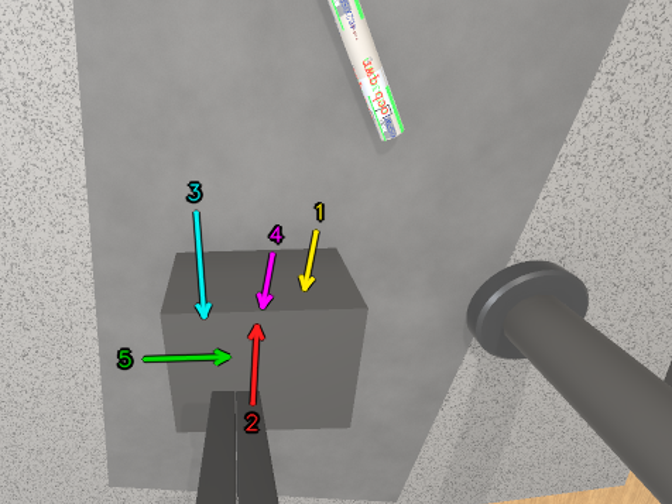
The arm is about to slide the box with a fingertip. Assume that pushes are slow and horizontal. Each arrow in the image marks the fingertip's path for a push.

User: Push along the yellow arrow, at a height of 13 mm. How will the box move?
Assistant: It slides, and turns clockwise by about 10° (seen from above).
